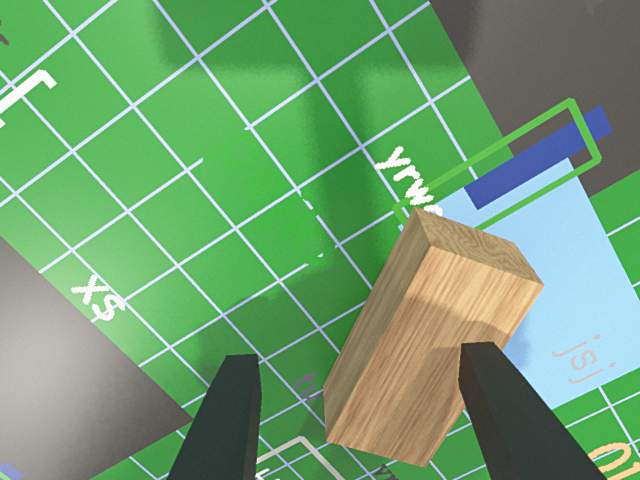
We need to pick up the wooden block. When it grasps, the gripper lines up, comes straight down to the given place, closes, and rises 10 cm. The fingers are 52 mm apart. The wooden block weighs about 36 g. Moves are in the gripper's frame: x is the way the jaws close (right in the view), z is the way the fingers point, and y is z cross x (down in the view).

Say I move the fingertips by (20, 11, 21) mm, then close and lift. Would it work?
Yes
